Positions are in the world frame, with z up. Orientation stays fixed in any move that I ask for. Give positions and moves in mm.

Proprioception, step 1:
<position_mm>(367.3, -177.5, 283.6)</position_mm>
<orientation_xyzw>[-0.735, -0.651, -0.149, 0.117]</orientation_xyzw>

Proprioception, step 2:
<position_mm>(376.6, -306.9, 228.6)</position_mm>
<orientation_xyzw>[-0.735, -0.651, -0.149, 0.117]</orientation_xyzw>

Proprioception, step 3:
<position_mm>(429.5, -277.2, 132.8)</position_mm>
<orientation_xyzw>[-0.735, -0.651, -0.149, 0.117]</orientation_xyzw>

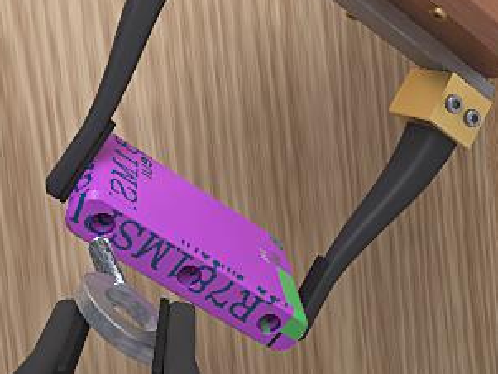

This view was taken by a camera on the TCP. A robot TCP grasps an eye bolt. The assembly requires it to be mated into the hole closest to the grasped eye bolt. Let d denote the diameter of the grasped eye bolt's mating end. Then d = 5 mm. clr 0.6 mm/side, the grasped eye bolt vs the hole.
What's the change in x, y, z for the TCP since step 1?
(62.2, -99.7, -150.8)
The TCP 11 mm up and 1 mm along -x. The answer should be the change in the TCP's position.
(-1.0, 0.0, 11.0)
